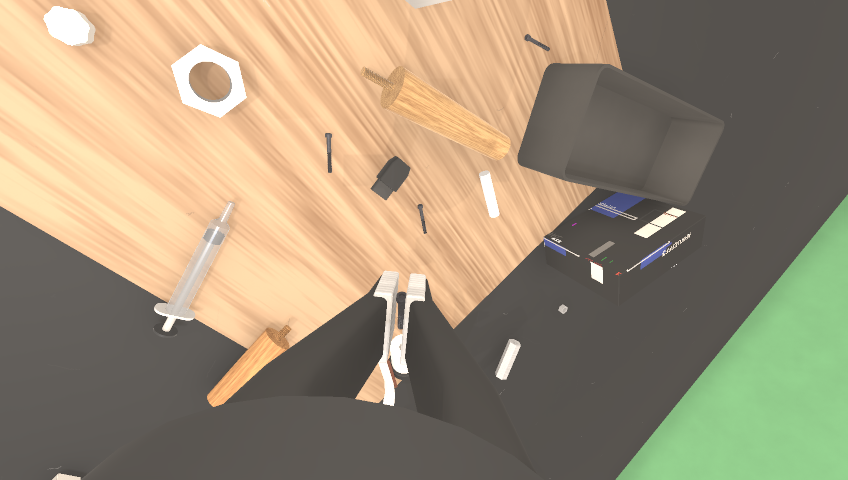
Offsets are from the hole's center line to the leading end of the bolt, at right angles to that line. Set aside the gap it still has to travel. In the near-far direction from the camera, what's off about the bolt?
It's too far from the camera.

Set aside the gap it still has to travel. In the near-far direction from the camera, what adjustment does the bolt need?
Move it nearer the camera.

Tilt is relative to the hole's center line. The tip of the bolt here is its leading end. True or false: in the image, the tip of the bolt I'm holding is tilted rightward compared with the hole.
False

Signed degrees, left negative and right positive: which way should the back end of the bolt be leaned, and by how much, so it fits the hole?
-2°

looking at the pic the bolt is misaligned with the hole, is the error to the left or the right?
to the left
